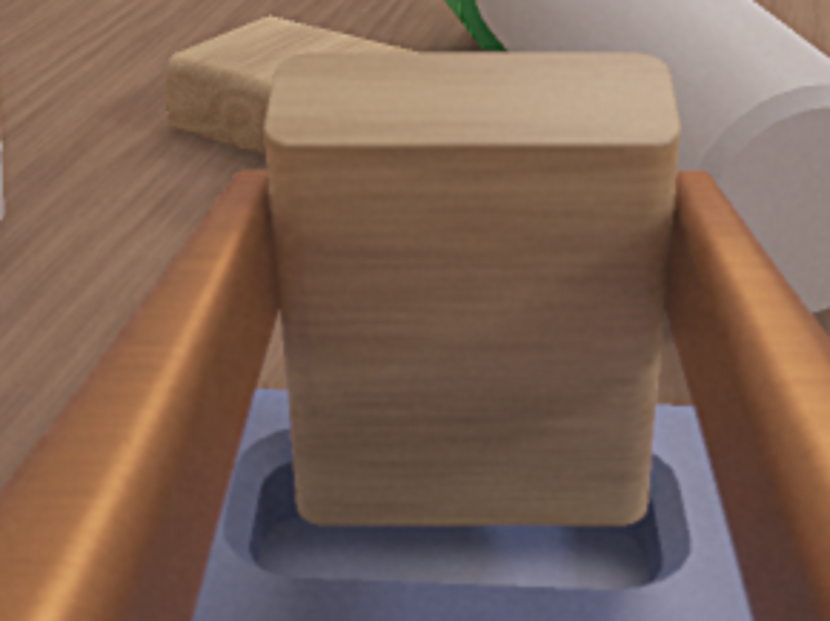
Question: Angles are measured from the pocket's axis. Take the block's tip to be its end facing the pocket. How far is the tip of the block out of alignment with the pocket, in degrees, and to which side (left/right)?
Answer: 2.5 degrees, right
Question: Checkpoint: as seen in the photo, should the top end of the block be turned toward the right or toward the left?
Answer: right
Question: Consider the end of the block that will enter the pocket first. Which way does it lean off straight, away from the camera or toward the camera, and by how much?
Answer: Away from the camera, 10.7°
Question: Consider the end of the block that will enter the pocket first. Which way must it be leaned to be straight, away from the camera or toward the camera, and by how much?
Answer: Toward the camera, 10.7°
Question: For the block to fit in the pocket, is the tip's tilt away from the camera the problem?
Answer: Yes
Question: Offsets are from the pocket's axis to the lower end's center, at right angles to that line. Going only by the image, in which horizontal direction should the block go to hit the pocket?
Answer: Leftward
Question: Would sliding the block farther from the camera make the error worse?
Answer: Yes
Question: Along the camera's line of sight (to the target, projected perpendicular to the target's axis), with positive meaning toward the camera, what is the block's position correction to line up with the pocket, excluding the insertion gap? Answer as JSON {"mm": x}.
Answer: {"mm": 2}
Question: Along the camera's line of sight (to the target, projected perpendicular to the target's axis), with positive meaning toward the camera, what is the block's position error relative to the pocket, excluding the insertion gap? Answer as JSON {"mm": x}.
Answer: {"mm": -2}
